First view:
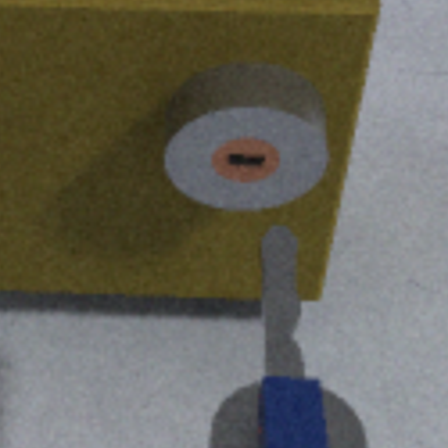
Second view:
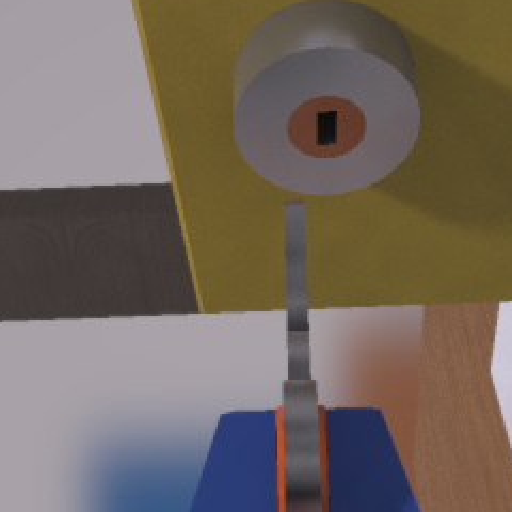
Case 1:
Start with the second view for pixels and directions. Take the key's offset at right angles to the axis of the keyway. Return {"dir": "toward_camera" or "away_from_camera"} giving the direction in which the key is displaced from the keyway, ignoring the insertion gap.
{"dir": "toward_camera"}
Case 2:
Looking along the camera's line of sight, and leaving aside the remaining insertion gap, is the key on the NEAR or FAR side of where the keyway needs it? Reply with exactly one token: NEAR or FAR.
NEAR
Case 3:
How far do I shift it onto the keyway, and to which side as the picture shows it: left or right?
5.2 mm to the right
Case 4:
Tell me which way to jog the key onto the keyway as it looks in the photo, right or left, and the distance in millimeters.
Right, 5.2 millimeters
